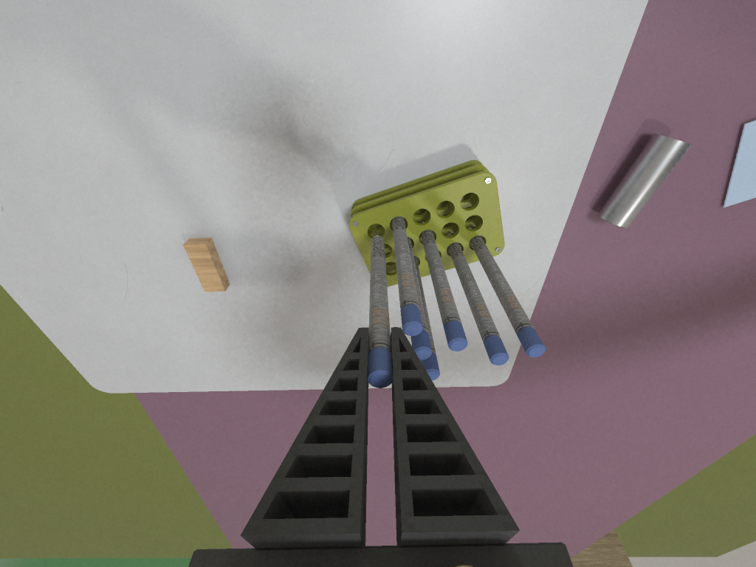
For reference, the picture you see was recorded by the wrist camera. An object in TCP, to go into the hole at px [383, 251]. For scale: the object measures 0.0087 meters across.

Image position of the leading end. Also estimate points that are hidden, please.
(377, 235)
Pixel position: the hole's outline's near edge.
(383, 243)
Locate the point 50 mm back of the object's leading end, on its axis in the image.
(378, 270)
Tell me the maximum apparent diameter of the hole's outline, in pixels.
17 px
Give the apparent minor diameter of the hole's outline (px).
15 px
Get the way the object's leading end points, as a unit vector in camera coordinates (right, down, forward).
[-0.03, -0.51, 0.86]
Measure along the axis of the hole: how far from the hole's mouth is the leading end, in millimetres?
3 mm
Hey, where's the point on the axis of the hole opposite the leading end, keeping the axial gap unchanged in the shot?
(384, 253)
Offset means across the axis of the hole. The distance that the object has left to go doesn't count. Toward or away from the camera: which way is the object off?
Toward the camera
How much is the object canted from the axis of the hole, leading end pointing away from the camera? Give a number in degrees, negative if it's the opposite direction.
+5
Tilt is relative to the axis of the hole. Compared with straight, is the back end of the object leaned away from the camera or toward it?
Toward the camera
